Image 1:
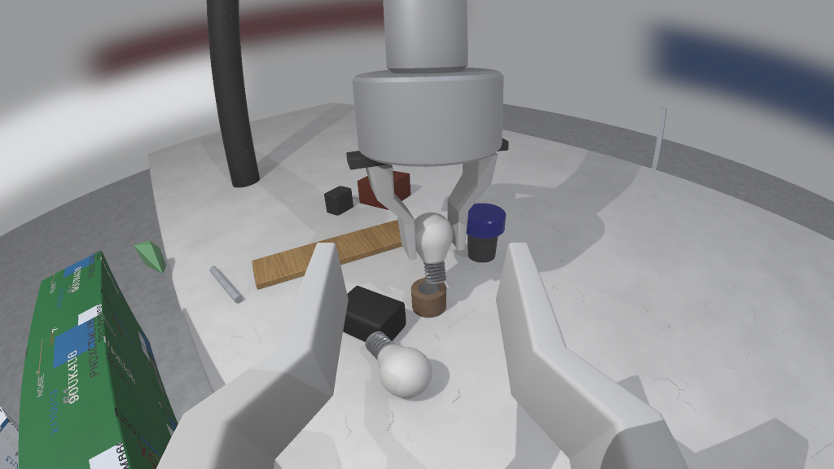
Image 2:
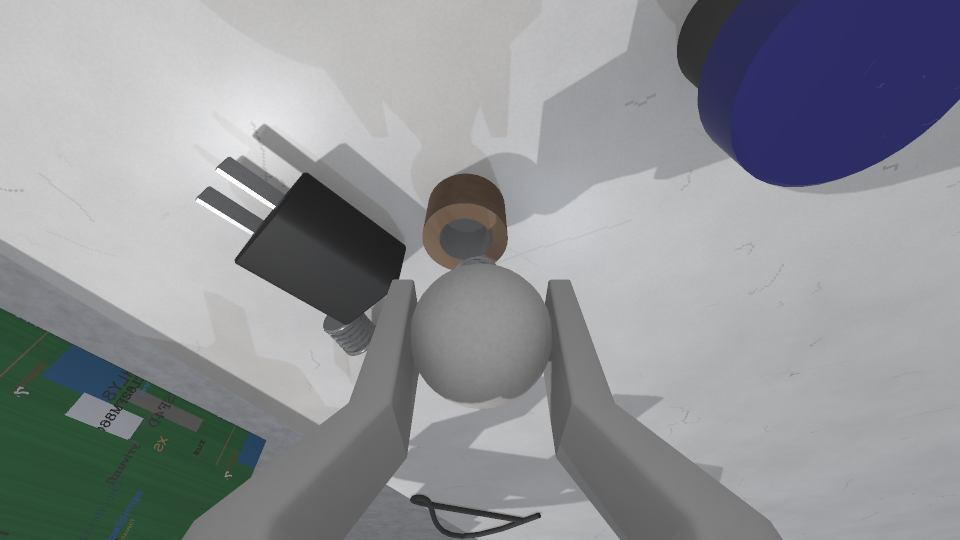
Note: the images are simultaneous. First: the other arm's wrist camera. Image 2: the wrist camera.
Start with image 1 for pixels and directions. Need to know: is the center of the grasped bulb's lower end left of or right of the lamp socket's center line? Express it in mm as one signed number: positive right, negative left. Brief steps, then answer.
Leading end at [436, 281], lamp socket at [428, 287]
Gap along the axis ≈ 9.4 mm
Pushed straight in, it lands at [436, 292]
Its miss has a component of 7.5 px right
Scale that way ≈ 1.49 px/mm
Offset = 7.5 / 1.49 = 5.0 mm
Answer: 5.0
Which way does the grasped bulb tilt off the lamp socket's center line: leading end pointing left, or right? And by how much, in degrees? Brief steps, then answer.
Leading end at [436, 281]
30 mm back along its center line: [431, 235]
If it were straight, that would be at [435, 241]
The difference has a component of 3.7 px left
At about 1.61 px/mm, that's 3.7 / 1.61 = 2.3 mm
Its tail end leans asin(2.3 / 30) = 4° that way, so its leading end points right
Answer: right, 4 degrees
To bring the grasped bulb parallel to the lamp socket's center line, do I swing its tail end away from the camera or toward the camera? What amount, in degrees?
toward, 22 degrees
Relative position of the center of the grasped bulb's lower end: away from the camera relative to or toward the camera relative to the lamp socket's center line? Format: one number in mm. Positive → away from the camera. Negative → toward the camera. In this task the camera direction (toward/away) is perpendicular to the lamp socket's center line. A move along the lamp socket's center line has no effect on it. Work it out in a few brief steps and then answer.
Image 1: leading end at [436, 281], lamp socket at [428, 287]
Image 2: leading end at [476, 279], lamp socket at [465, 240]
Let g be the gap along the axis, d the offset away from image 1's camera, and s the offset to the right in image 1
s ≈ 5.0 mm
In image 1 it looks 4.3 mm out along the axis: 0.79 g + 0.62 d - 0.01 s = 4.3
In image 2 it looks 10.5 mm out along the axis: 0.6 g - 0.78 d + 0.19 s = 10.5
Solving: g = 9.4 mm, d = -5.0 mm
Answer: -5.0
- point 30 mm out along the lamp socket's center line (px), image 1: [427, 250]
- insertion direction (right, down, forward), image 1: [0.04, 0.87, 0.49]
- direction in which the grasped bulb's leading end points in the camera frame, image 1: [0.11, 0.98, 0.14]
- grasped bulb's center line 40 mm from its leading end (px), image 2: [483, 359]
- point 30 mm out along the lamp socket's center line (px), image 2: [461, 320]
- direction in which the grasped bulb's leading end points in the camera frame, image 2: [-0.04, -0.33, 0.94]
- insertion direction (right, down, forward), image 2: [0.00, -0.66, 0.75]
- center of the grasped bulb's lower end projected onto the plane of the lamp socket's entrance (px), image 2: [476, 257]
